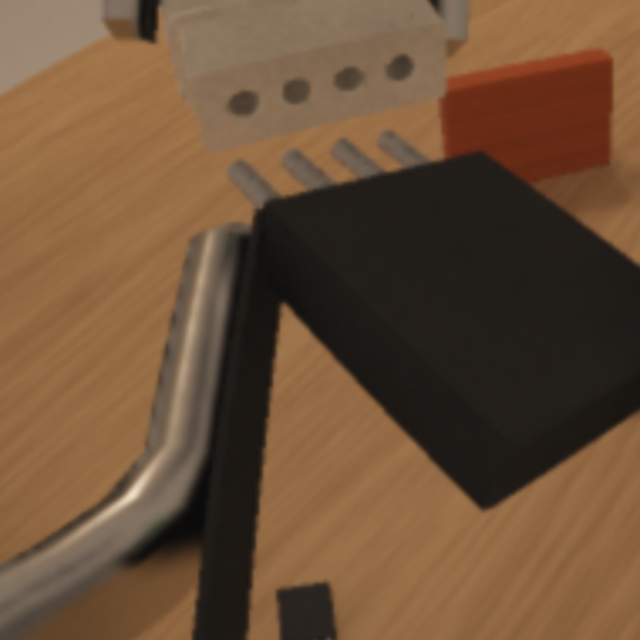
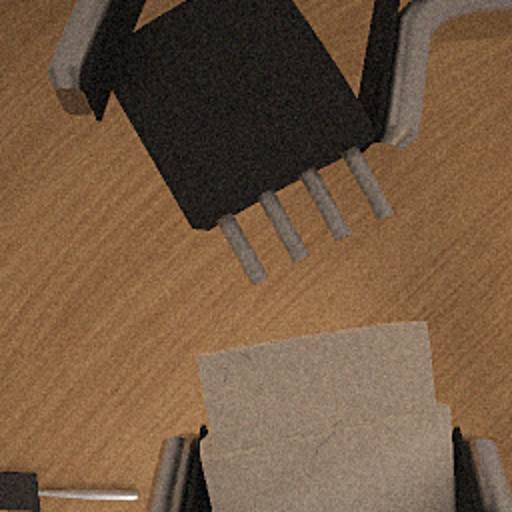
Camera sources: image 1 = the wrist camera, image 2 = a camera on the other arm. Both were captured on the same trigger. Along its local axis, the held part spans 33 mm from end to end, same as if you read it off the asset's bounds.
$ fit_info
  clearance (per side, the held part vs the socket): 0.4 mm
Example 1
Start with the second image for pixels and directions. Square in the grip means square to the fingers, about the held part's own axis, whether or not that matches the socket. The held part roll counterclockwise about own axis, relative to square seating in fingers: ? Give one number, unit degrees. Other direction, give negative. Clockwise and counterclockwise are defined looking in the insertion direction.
-17
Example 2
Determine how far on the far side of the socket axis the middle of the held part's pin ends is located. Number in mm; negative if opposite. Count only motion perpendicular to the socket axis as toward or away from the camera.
1
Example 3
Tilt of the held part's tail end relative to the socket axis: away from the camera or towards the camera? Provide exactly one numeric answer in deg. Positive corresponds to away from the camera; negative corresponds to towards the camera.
-7
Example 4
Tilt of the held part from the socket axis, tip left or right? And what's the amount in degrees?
right, 19°
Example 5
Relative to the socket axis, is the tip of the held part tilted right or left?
right
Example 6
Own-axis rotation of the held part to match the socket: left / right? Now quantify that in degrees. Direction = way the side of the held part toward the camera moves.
right, 19°
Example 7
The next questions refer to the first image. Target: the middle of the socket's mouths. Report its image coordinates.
x=323, y=87
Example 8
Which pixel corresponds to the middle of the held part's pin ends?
x=316, y=153
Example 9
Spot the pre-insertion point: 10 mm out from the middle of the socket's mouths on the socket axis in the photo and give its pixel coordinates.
x=351, y=152
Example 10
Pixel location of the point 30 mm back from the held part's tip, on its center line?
x=579, y=379
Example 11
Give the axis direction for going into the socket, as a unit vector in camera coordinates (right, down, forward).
[-0.34, -0.69, 0.64]
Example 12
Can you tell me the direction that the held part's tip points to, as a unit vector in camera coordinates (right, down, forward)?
[-0.65, -0.54, 0.54]
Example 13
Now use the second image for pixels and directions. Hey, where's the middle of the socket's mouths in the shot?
x=309, y=336
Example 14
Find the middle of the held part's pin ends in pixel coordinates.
x=322, y=248
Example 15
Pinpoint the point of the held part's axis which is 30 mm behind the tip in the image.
x=194, y=33
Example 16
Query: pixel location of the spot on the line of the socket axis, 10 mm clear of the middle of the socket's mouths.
x=294, y=244
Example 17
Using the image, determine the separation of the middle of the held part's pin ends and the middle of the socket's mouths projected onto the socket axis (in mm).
9 mm
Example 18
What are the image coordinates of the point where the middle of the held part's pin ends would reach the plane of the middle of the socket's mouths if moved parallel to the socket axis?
x=335, y=332
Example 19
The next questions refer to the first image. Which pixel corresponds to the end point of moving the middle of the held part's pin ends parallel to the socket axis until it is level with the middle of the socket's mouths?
x=293, y=92
